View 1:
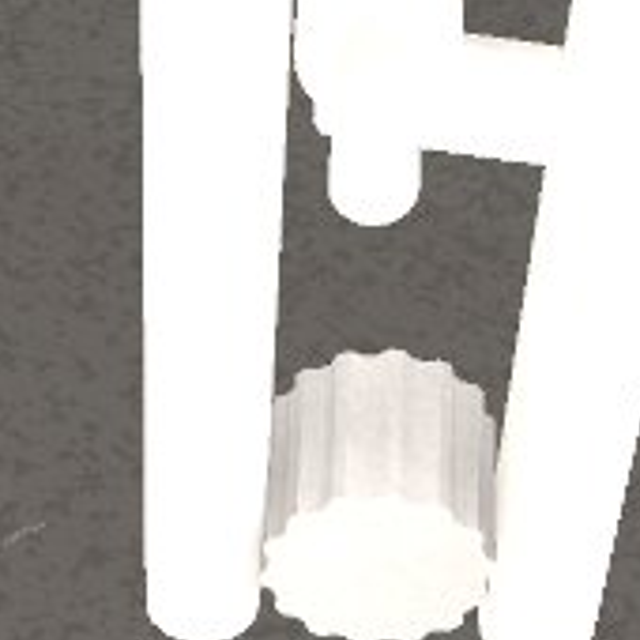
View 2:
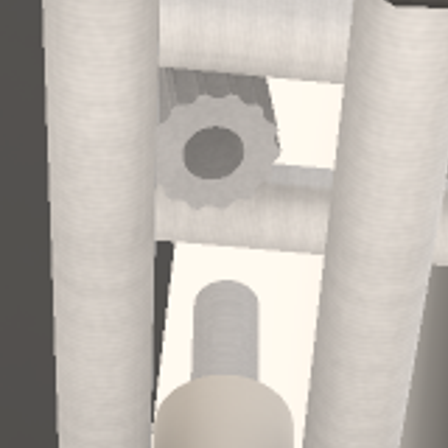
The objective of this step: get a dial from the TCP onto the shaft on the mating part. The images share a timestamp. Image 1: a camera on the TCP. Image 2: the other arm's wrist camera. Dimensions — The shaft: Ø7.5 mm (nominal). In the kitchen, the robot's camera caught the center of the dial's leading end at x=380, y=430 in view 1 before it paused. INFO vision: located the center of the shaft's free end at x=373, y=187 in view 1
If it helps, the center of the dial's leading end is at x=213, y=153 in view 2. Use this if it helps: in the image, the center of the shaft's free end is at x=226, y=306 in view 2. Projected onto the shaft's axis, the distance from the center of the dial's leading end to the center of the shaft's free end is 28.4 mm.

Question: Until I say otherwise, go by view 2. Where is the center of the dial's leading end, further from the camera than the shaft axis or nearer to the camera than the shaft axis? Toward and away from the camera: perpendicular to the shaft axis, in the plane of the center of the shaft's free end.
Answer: nearer
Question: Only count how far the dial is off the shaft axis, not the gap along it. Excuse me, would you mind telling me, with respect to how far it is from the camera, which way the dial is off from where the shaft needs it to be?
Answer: Too near the camera
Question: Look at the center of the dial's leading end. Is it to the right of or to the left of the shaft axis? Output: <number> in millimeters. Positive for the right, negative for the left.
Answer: -2.0
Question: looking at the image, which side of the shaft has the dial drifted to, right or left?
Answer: left
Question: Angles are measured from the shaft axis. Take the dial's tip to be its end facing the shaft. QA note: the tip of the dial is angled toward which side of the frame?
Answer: Right
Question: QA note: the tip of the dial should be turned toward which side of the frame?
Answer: Left
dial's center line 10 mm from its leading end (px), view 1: x=378, y=532
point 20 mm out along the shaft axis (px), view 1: x=369, y=336
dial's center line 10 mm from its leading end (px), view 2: x=205, y=107
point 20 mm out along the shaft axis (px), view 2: x=228, y=203
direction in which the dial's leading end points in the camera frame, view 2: [0.09, 0.78, -0.62]
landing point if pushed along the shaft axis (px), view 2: x=208, y=295
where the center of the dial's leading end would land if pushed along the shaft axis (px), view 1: x=386, y=210
